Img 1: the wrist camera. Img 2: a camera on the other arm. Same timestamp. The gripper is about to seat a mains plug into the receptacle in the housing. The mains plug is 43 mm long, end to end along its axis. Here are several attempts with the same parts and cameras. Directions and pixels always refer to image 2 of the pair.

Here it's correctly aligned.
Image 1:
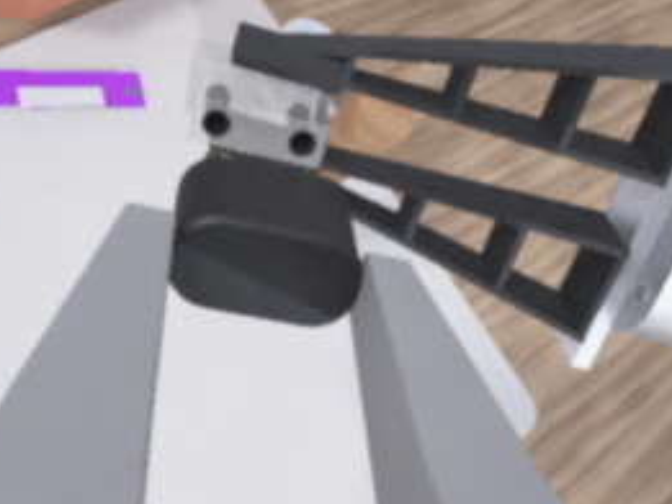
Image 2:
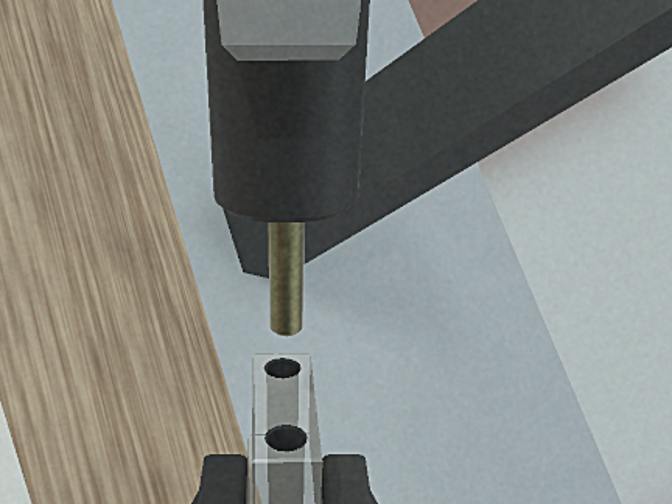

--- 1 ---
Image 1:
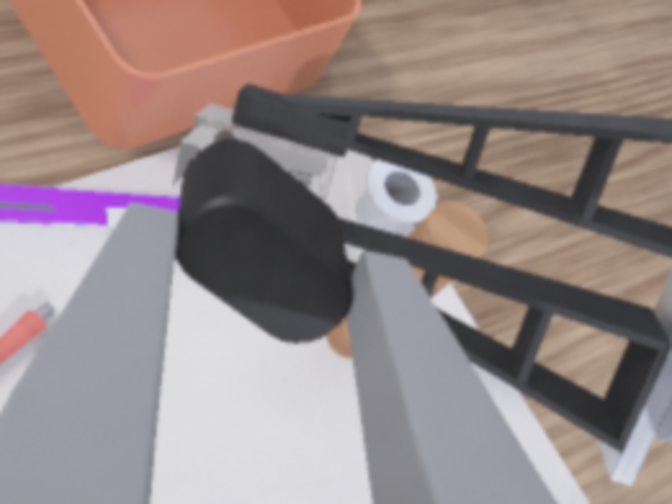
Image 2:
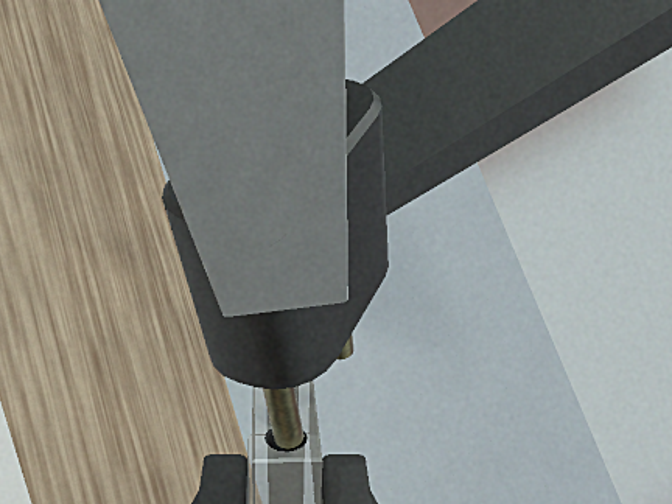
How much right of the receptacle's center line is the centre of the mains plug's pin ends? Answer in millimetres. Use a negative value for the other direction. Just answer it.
5.0
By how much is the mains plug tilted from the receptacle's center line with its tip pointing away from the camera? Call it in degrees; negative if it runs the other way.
12
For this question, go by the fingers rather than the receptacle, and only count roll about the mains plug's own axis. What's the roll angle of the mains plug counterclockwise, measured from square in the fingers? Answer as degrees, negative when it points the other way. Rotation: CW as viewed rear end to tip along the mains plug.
-28
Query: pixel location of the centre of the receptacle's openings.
x=284, y=400
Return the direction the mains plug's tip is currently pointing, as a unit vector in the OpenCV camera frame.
[0.14, 0.69, 0.71]

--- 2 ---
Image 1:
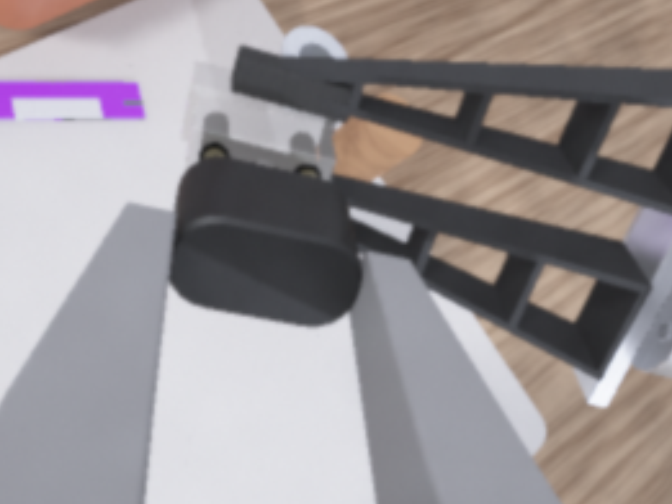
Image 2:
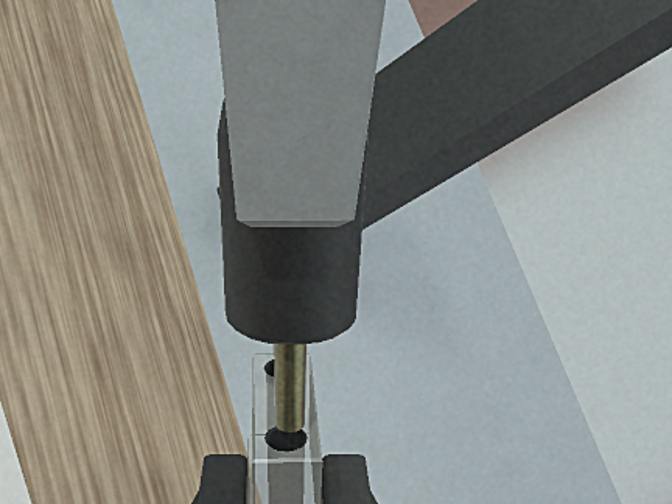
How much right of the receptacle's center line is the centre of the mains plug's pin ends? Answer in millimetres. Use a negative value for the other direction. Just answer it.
0.6
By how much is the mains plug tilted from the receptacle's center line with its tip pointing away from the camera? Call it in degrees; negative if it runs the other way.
0
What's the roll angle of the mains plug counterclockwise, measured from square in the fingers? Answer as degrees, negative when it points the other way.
0
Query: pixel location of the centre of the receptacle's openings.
x=284, y=400
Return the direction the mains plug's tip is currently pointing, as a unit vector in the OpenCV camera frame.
[-0.01, 0.83, 0.56]

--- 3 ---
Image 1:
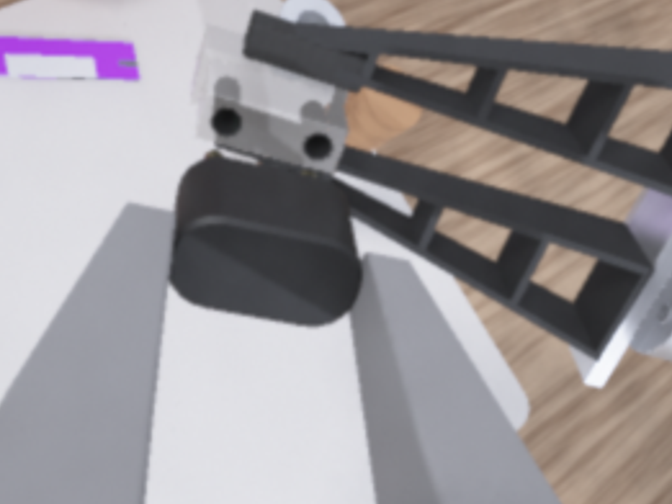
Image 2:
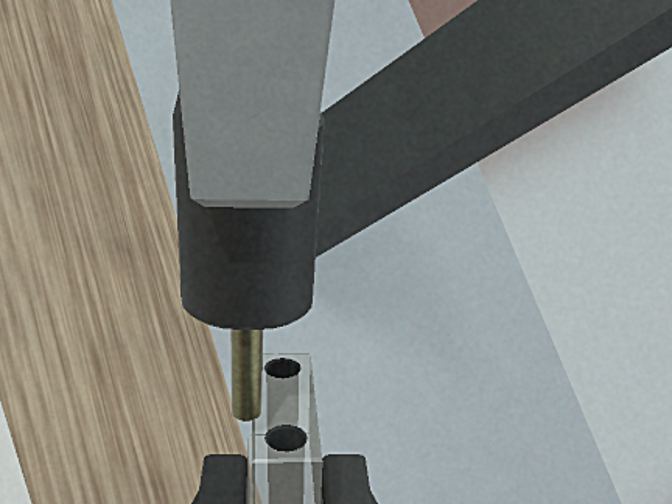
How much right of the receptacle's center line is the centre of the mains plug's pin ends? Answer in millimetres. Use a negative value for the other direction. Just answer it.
-6.2
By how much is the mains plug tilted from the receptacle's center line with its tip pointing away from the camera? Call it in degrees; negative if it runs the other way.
-1
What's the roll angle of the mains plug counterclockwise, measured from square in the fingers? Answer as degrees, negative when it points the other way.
0
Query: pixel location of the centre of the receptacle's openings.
x=284, y=400
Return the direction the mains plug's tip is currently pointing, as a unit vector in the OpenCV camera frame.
[-0.04, 0.84, 0.55]

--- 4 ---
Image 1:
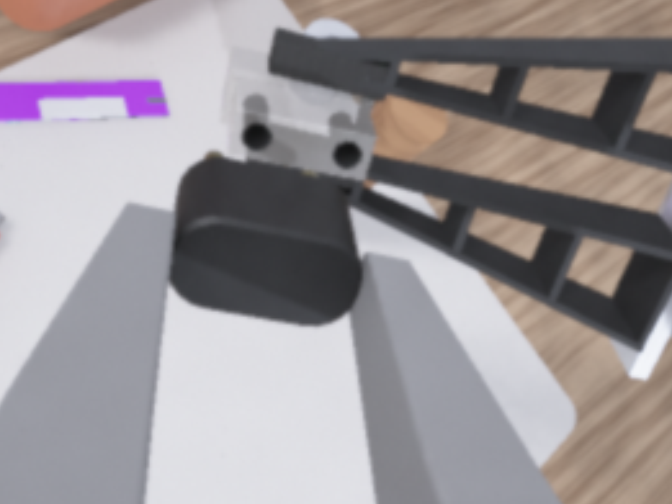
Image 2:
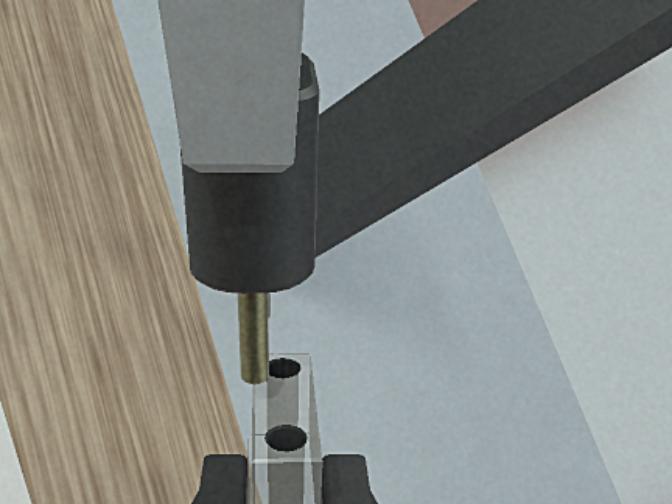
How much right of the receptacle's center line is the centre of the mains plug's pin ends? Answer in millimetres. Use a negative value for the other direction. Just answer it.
-4.4
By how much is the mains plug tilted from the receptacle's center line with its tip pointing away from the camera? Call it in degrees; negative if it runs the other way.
0
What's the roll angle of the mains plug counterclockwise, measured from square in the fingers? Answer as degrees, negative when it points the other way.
1
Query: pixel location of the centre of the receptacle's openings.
x=284, y=400
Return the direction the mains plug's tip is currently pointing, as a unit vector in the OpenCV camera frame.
[0.00, 0.83, 0.55]
